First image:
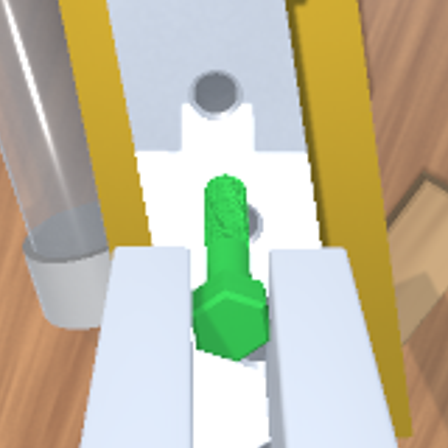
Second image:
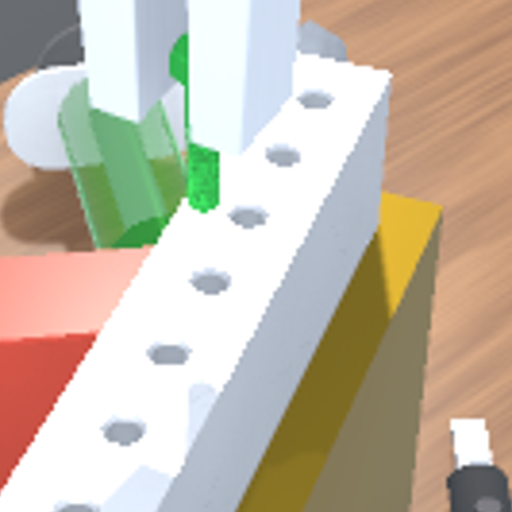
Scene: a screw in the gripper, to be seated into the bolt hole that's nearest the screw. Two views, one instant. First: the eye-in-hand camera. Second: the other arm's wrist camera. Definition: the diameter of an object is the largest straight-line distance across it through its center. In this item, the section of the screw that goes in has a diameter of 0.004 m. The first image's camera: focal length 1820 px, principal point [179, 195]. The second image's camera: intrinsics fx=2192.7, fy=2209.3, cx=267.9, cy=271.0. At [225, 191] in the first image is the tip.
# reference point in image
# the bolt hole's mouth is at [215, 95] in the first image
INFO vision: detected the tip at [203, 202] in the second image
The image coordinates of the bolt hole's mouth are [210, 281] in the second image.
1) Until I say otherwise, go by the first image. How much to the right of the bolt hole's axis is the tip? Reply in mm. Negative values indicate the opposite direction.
0.5

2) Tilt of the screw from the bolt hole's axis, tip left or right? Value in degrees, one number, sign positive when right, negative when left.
0

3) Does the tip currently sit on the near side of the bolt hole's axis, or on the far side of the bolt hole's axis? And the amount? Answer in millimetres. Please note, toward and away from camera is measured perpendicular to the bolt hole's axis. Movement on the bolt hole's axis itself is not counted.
3.6 mm to the far side

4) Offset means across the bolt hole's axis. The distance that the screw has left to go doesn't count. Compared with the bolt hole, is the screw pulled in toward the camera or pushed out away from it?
Pushed out

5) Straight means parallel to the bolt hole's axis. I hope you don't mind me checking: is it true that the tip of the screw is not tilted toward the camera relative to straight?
No

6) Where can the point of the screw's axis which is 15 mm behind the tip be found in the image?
[228, 278]

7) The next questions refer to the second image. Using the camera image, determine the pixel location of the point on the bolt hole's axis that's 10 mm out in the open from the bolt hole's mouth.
[212, 216]

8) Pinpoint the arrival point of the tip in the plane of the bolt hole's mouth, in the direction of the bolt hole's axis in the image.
[200, 298]

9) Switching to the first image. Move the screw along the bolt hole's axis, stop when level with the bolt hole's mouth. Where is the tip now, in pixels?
[222, 128]
